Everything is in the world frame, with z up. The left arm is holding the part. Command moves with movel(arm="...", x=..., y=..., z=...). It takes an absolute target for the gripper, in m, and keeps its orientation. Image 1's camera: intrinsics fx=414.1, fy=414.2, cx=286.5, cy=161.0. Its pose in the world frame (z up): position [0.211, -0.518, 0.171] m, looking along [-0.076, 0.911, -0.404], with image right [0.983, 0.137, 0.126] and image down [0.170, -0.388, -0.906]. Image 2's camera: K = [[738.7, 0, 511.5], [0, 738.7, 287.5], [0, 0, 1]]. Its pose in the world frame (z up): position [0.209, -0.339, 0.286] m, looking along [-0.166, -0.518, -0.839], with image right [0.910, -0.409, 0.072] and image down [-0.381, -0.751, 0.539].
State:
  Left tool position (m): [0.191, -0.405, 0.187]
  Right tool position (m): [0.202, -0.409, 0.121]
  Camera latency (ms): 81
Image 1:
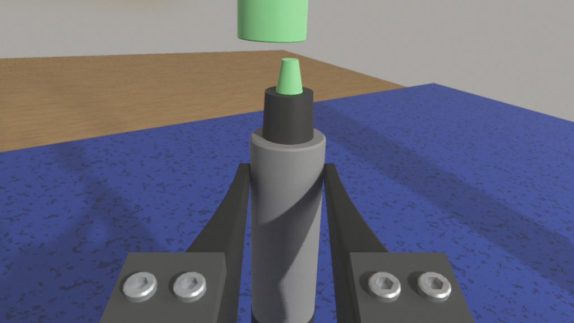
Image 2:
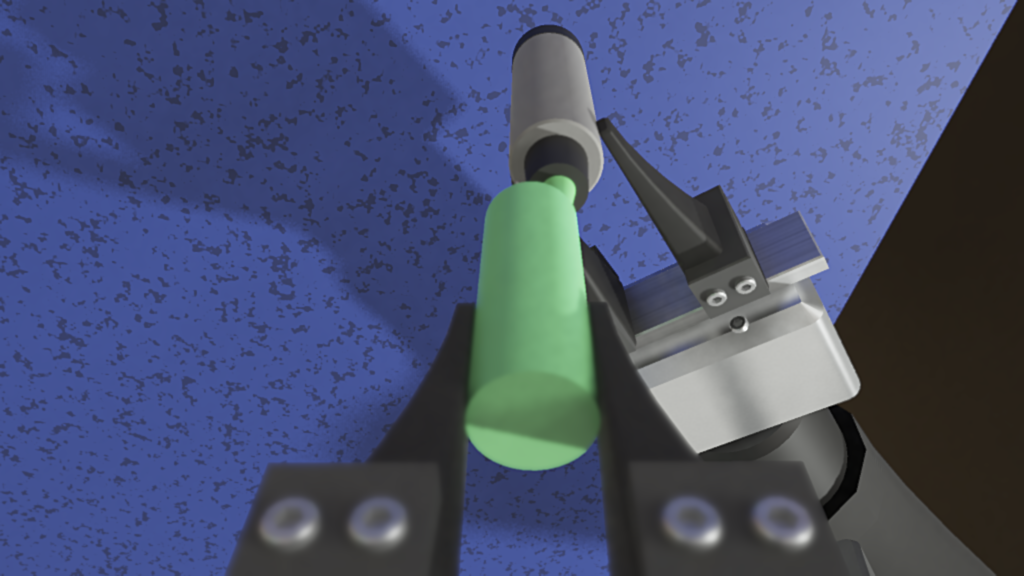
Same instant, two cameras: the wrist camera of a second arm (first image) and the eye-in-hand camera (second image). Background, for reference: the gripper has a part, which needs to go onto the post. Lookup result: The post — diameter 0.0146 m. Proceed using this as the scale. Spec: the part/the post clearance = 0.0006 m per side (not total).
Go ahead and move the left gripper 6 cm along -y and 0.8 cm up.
movel(arm="left", x=0.191, y=-0.465, z=0.195)
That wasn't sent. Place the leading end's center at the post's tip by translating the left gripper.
movel(arm="left", x=0.197, y=-0.407, z=0.183)
